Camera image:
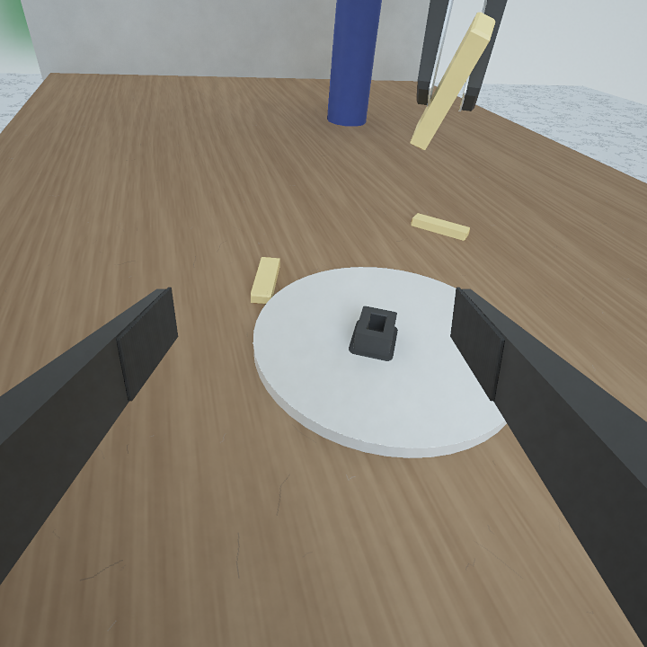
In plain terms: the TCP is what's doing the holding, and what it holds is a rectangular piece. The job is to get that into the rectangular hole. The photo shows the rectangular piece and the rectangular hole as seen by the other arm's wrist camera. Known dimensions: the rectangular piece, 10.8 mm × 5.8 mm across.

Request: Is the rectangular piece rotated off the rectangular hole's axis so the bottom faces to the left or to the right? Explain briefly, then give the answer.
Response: Bottom at [420, 138]
30 mm back along its center line: [465, 58]
If it were straight, that would be at [439, 37]
The difference has a component of 28.0 px to the right
At about 3.4 px/mm, that's 28.0 / 3.4 = 8.2 mm
Its rear end leans asin(8.2 / 30) = 16° that way, so its bottom points to the left
=> left

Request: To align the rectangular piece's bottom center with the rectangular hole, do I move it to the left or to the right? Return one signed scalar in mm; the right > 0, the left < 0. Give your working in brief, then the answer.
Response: Bottom at [420, 138], rectangular hole at [377, 322]
Gap along the axis ≈ 79.8 mm
Pushed straight in, it lands at [384, 319]
Its miss has a component of 7.0 px to the right
Scale that way ≈ 2.21 px/mm
Offset = 7.0 / 2.21 = 3.2 mm
=> -3.2

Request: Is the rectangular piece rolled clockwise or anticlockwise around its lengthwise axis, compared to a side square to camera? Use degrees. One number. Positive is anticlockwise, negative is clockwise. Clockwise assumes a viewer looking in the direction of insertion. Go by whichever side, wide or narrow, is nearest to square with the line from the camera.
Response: +6

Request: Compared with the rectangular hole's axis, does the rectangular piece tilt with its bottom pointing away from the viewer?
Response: yes

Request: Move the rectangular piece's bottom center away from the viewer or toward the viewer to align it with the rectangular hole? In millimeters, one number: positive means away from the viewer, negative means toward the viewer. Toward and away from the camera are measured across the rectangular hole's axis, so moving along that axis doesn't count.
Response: -2.8

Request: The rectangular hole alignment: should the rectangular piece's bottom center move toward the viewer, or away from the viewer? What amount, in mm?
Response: 2.8 mm toward

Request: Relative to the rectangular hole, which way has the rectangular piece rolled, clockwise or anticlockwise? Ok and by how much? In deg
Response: 2° clockwise
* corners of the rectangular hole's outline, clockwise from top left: [371, 312], [386, 315], [383, 331], [367, 328]
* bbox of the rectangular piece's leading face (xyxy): [411, 128, 428, 149]
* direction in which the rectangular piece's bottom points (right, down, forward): [-0.25, 0.43, 0.87]
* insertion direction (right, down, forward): [-0.07, 0.78, 0.62]
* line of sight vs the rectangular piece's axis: 54°
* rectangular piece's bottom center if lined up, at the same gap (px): [410, 139]
